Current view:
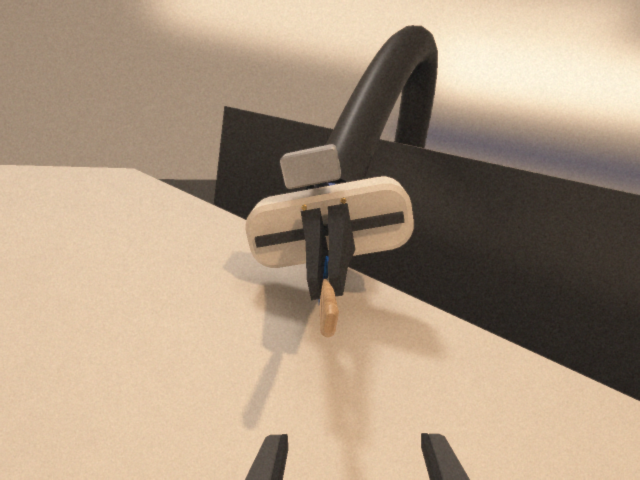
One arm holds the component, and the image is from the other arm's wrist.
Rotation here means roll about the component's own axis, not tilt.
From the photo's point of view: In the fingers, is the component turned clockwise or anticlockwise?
Clockwise
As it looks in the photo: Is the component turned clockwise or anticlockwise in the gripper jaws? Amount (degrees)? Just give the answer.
20.3° clockwise
